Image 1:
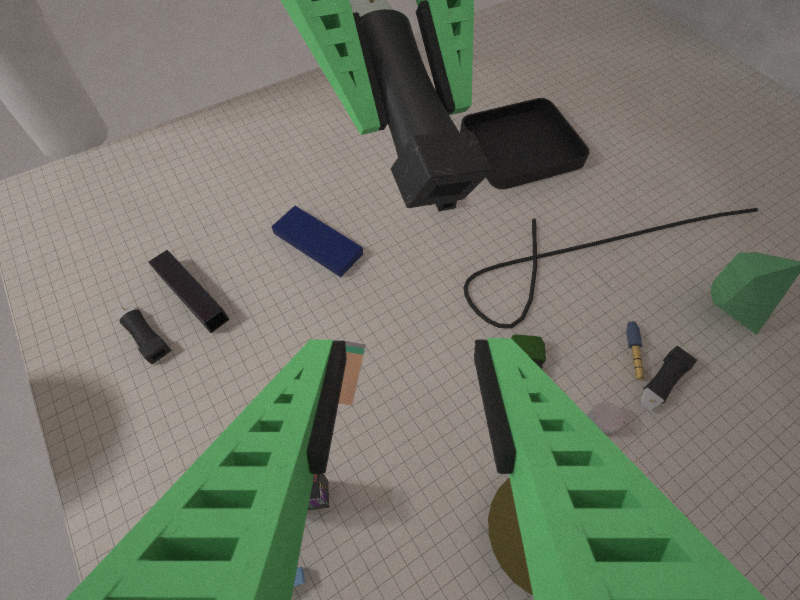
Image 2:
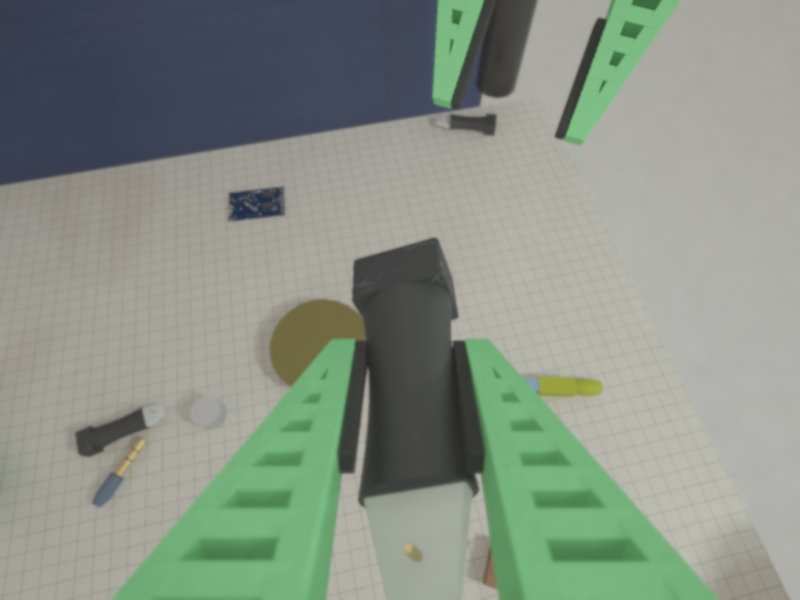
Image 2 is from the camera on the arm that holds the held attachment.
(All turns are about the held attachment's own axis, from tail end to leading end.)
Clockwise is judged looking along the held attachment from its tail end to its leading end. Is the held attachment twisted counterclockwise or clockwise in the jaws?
Counterclockwise
